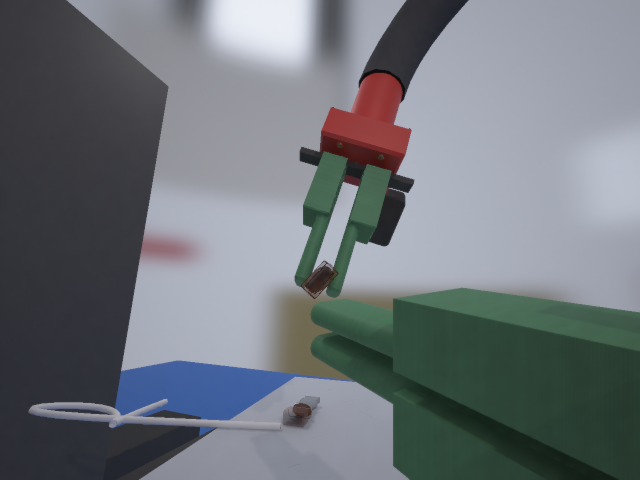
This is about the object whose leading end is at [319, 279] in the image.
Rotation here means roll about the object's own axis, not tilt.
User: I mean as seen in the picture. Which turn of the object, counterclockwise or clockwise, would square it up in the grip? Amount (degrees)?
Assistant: 25.5 degrees counterclockwise
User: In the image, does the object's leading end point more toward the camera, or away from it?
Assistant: Toward
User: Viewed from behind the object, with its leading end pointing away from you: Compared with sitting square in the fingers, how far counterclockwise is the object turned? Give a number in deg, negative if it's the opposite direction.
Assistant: 25.5
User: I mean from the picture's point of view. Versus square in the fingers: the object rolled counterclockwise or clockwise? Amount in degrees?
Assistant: 25.5 degrees clockwise
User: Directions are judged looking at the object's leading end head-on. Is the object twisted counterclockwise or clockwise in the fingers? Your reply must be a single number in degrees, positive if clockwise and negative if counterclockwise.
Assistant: 25.5
